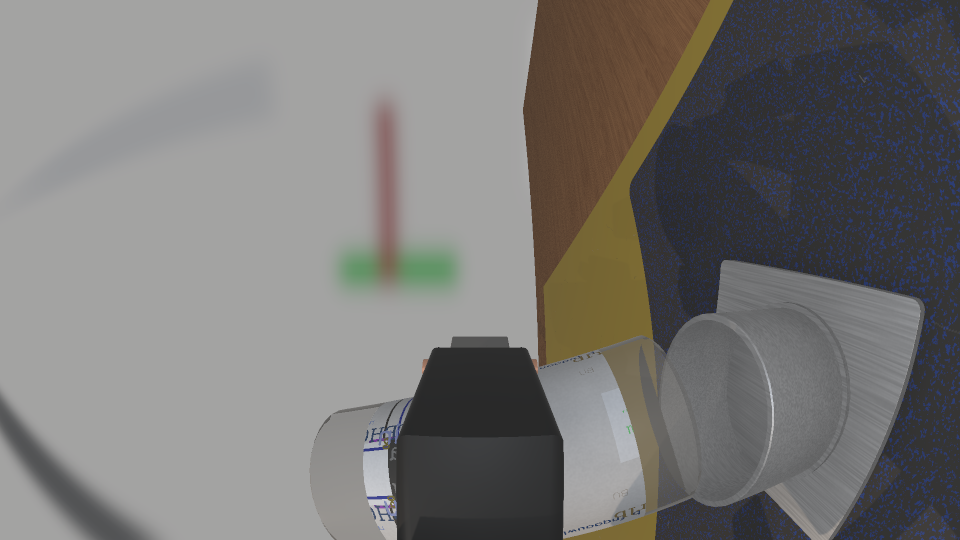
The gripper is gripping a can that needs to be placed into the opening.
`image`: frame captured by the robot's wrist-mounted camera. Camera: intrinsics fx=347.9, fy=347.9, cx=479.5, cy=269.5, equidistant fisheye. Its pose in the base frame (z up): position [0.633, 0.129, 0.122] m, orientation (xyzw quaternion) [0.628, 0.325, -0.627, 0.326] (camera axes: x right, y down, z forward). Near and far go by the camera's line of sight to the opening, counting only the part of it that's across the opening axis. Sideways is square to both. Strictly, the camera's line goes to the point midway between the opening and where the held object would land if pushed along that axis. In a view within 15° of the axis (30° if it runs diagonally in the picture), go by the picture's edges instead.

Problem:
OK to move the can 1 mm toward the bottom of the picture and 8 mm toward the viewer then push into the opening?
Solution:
No. Swing the can's tail end 11 degrees toward the top of the picture and 14 degrees toward the viewer, pivoting on its leading end. Then make that move, and guide it straight in.
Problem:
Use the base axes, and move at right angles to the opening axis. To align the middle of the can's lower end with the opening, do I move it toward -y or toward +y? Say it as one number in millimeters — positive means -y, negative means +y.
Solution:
-8
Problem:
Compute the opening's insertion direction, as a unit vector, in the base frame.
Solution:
[0.00, 0.00, -1.00]
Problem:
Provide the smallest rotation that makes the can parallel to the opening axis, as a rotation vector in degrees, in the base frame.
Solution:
[-16, -9, 0]
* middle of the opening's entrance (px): [703, 412]
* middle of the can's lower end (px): [666, 416]
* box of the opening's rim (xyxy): [660, 320, 767, 501]
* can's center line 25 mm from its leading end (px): [599, 439]
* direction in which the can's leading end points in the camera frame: [0.95, -0.29, -0.13]
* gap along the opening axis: 11 mm
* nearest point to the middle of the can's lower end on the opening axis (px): [678, 417]
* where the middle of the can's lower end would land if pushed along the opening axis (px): [691, 412]
